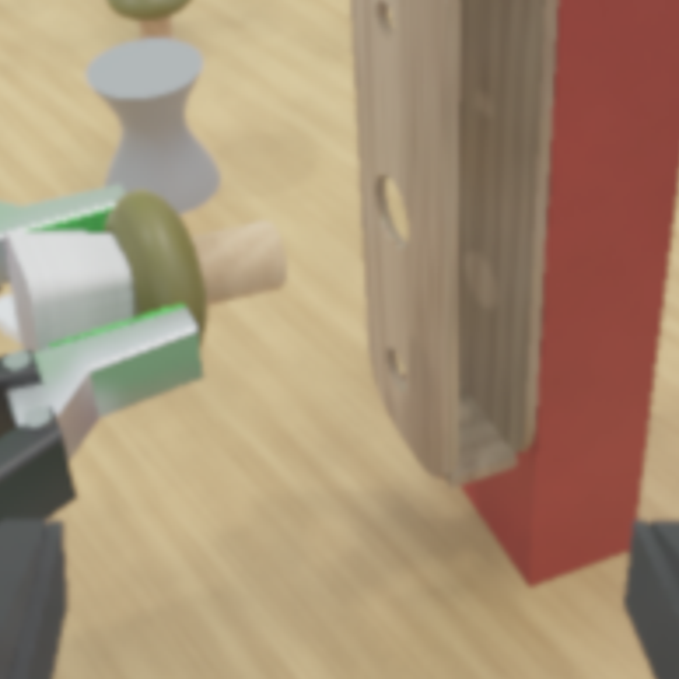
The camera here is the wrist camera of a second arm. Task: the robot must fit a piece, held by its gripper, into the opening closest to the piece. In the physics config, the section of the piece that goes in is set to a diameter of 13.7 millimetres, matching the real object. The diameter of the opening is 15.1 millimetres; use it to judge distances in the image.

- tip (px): (274, 254)
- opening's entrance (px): (391, 211)
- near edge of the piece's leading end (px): (284, 252)
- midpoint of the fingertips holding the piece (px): (159, 275)
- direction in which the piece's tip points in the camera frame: [0.93, -0.21, 0.29]
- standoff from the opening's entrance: 27 mm
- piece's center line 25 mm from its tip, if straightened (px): (153, 290)
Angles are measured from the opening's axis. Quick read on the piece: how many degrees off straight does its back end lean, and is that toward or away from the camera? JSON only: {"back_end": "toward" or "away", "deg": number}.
{"back_end": "toward", "deg": 4}
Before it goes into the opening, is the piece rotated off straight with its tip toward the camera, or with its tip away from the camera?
It's rotated with its tip away from the camera.
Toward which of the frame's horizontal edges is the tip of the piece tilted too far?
Toward the bottom edge
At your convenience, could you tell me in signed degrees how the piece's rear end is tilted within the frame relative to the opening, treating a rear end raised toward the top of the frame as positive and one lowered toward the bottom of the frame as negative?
+4°
